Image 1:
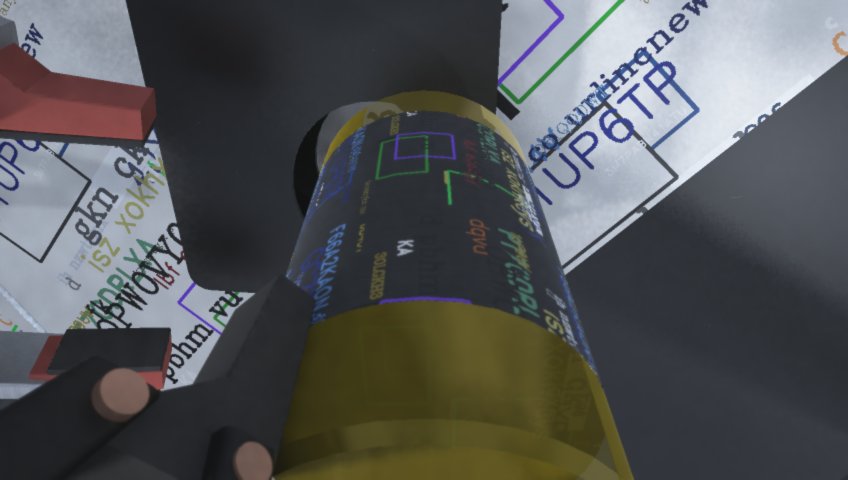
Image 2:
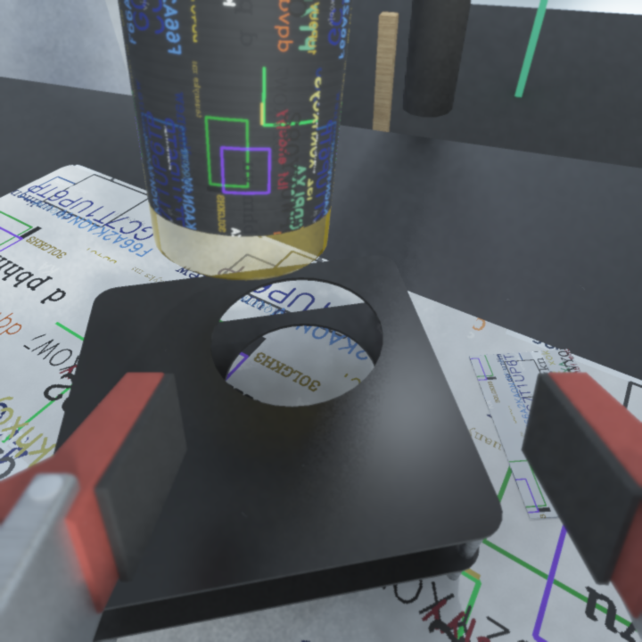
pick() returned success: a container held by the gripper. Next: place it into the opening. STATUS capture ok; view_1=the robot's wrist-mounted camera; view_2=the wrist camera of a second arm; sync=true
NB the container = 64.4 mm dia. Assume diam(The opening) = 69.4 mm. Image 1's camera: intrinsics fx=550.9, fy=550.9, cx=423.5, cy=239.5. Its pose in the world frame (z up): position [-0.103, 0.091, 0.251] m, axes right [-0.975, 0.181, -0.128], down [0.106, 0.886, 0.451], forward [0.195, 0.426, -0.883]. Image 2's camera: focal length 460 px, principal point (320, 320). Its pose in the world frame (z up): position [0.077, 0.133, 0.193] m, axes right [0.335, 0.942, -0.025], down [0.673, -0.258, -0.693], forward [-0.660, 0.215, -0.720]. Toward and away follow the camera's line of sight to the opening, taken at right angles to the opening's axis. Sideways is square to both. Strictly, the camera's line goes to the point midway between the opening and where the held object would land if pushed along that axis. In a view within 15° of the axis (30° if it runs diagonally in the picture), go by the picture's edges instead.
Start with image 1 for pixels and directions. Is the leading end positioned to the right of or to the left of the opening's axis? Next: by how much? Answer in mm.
right, 14 mm
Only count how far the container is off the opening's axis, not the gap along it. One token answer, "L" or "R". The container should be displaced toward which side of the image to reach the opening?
L
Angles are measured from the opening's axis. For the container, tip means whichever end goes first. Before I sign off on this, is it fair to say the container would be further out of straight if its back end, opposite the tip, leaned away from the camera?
Yes
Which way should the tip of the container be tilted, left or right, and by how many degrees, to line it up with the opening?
Right, 10 degrees
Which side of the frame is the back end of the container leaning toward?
Right
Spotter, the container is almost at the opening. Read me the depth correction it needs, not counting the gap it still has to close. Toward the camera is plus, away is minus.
-23 mm
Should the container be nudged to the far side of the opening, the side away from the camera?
Yes
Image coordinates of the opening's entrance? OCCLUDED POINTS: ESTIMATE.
(378, 191)
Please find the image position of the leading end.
(424, 187)
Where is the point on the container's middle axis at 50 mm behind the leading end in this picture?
(425, 289)
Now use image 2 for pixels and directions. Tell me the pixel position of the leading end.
(243, 237)
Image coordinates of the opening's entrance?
(296, 333)
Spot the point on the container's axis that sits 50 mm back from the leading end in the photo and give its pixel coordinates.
(240, 94)
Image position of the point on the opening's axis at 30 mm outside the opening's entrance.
(291, 277)
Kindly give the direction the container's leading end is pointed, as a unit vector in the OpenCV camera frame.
[-0.09, 0.79, 0.61]
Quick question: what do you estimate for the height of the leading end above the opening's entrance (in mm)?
34 mm
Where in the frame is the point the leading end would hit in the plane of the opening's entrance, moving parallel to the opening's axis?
(254, 300)
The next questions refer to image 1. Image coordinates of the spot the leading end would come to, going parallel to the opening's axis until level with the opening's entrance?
(436, 154)
